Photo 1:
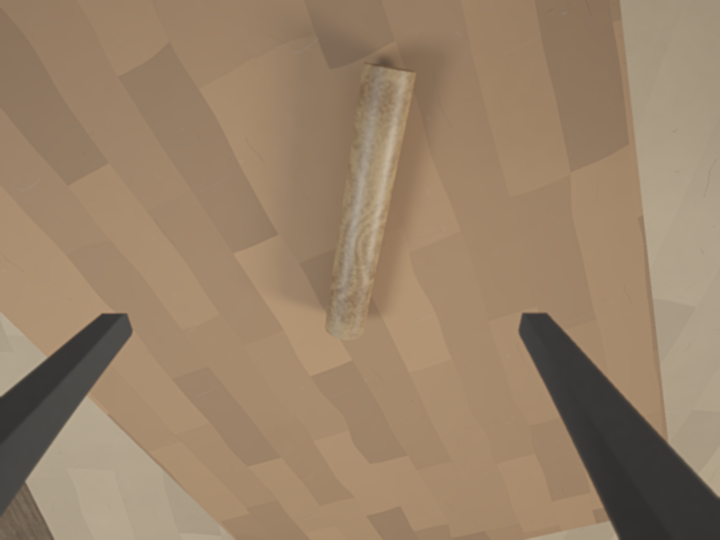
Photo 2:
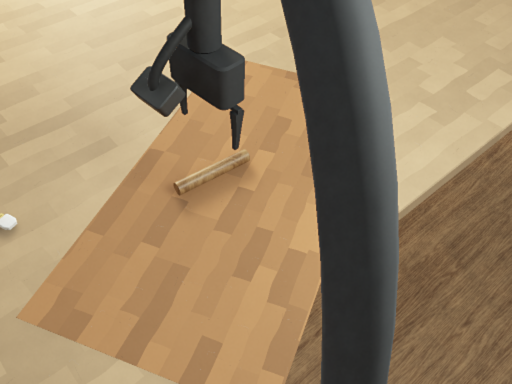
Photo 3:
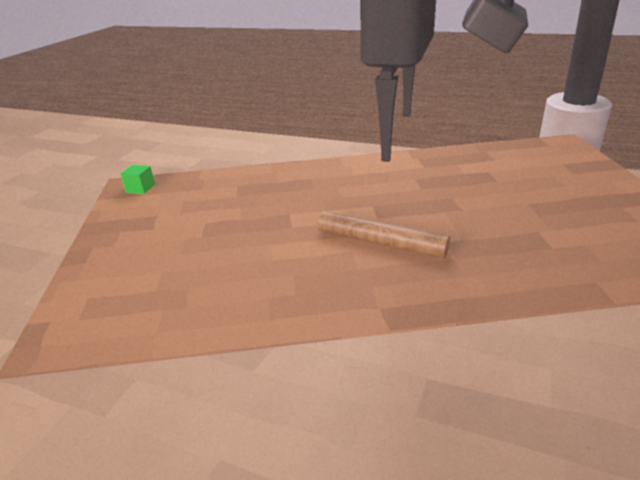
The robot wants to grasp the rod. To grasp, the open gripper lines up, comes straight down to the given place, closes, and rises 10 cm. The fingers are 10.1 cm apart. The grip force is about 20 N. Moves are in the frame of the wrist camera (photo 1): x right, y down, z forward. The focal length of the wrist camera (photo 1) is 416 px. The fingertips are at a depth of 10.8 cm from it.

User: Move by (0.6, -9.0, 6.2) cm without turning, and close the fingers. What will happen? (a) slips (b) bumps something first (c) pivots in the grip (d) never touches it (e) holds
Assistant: e

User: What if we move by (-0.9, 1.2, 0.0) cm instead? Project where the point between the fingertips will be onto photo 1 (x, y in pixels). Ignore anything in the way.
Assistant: (288, 368)

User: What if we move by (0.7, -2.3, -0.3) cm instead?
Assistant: (350, 230)

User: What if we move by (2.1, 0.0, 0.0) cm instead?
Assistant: (407, 321)

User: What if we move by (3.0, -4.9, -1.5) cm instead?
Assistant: (453, 107)

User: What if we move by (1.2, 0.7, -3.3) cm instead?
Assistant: (374, 381)

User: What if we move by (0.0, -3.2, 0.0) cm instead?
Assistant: (324, 196)

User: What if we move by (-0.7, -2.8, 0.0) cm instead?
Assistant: (296, 212)

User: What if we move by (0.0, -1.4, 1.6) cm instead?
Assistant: (329, 268)
